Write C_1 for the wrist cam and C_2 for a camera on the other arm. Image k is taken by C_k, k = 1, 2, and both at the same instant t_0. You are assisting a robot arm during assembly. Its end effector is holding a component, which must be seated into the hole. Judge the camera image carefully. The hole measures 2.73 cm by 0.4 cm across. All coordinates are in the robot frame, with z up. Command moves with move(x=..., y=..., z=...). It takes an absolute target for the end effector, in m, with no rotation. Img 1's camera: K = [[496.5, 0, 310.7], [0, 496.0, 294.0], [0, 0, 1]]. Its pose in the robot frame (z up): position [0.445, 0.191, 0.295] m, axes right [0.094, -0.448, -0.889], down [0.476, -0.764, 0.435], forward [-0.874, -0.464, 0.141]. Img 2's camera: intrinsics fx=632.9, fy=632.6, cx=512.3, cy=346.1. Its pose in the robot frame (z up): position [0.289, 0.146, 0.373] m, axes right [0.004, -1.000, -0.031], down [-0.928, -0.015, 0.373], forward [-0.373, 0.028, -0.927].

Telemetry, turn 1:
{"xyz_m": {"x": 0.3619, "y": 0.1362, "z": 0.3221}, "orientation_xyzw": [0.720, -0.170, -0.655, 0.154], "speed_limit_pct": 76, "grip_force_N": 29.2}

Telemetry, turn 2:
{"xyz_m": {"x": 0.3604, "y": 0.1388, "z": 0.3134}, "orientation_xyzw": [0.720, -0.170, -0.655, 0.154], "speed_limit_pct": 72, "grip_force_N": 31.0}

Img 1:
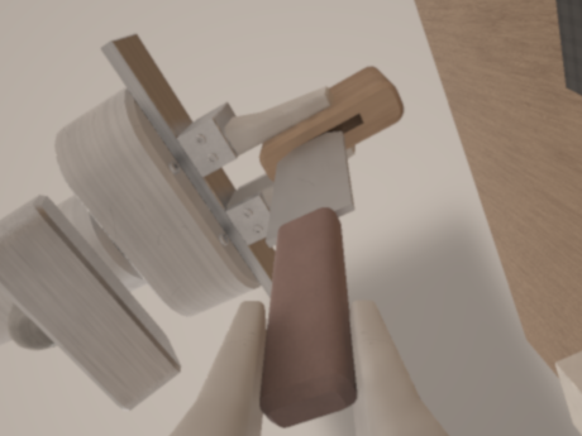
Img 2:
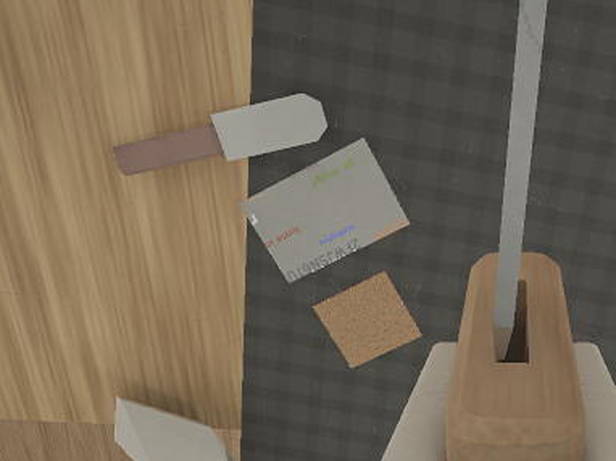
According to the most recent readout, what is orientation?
[0.720, -0.170, -0.655, 0.154]
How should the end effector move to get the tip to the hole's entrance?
move(x=0.3605, y=0.1376, z=0.3067)
